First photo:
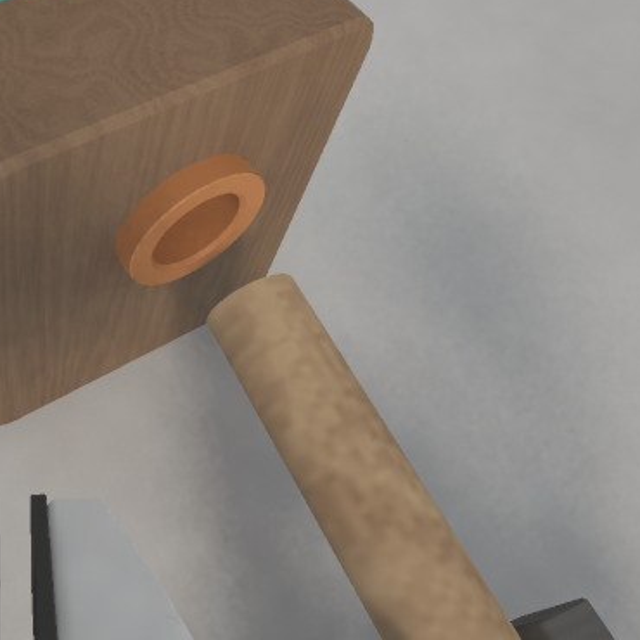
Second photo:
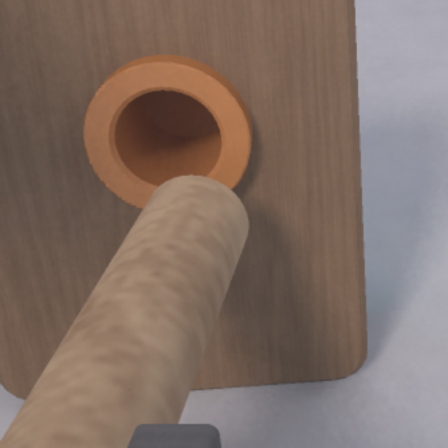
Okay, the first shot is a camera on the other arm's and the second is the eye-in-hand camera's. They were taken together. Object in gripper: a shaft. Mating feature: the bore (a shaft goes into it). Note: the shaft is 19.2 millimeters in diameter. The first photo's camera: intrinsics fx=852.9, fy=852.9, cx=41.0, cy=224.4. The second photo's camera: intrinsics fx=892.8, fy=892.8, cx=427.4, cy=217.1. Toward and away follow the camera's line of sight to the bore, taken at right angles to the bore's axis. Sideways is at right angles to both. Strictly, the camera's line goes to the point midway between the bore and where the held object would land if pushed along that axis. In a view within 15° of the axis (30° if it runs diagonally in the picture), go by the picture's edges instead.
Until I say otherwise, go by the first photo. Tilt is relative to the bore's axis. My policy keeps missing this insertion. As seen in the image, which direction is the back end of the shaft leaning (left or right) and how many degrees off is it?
Left, 7.3 degrees
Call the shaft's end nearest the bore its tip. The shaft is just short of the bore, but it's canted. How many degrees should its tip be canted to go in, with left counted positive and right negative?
+7.3°
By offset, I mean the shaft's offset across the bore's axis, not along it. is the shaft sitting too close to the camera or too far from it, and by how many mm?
too far from the camera, 12.8 mm
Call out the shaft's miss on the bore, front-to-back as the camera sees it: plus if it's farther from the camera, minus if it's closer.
+12.8 mm
